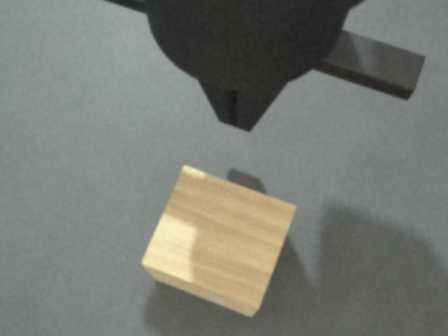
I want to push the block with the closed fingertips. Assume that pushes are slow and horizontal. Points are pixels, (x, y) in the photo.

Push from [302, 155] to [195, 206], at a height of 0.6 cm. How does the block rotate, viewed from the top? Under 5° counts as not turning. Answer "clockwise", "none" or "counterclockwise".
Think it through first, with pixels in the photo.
In the photo, it goes mostly left.
The center of mass is at [219, 245]. Projected to the push's height, it's at [219, 252].
The push's line passes above the center of mass.
Pushing left, above the center of mass, turns it counterclockwise.
Answer: counterclockwise
